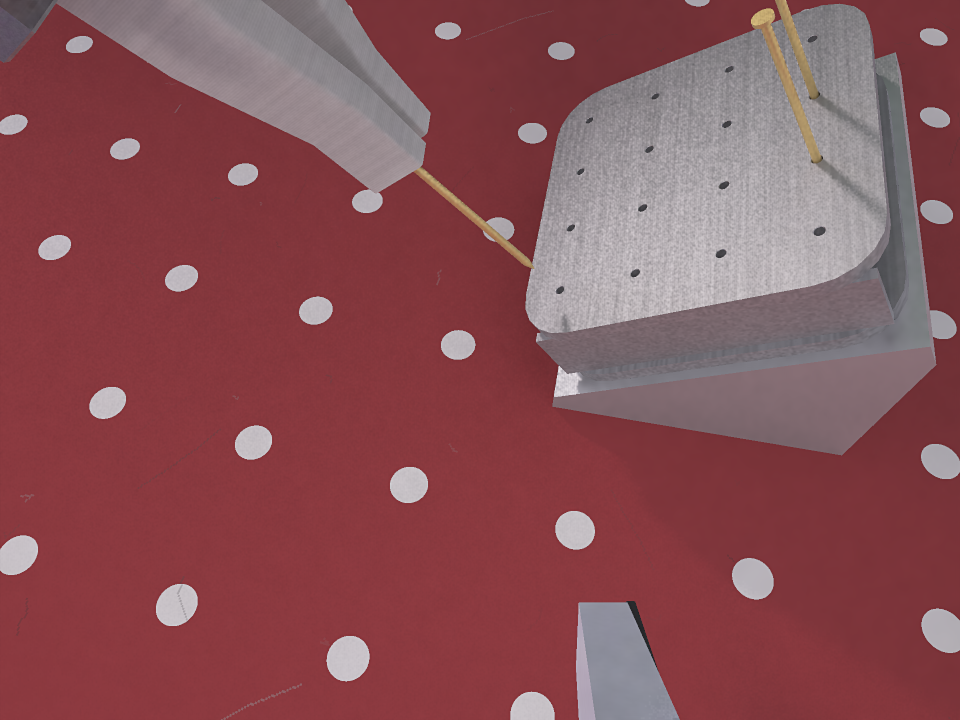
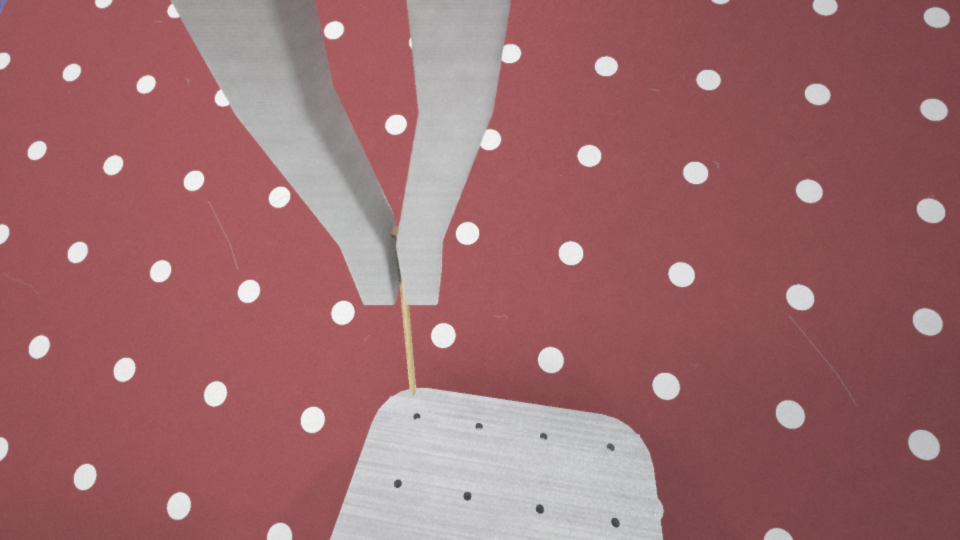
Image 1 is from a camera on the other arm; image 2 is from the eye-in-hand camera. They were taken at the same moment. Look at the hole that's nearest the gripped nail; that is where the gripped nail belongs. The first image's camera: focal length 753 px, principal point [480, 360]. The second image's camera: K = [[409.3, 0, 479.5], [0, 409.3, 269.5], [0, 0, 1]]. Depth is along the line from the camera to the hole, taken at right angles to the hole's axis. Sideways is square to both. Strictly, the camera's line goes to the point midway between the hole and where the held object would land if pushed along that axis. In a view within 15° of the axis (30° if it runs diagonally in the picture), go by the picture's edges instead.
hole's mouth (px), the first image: [559, 290]
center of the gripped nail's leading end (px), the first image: [534, 268]
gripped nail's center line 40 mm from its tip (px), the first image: [432, 181]
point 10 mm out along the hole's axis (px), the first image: [542, 270]
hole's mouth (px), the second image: [416, 416]
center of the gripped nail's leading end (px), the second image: [413, 396]
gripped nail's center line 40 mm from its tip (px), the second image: [405, 312]
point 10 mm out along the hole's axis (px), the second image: [413, 403]
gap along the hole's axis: 11.7 mm
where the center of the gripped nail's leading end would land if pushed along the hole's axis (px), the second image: [417, 411]
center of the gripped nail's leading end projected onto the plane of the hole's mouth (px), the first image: [554, 292]

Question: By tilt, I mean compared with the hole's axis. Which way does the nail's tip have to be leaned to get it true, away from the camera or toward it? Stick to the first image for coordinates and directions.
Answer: Away
